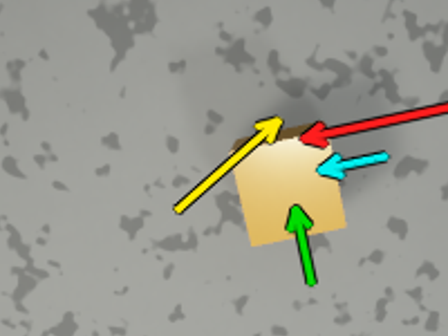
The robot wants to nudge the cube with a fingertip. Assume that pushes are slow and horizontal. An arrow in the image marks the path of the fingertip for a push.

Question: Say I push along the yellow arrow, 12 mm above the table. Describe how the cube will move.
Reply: It slides, and turns clockwise by about 50° (seen from above).
